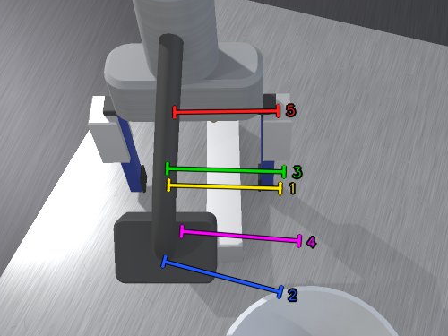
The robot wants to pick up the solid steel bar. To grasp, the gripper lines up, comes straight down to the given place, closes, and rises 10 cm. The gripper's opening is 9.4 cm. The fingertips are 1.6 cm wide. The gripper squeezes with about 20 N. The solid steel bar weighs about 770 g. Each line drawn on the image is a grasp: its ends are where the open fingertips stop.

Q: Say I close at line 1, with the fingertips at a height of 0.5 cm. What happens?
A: It's held firmly, and lifts cleanly.
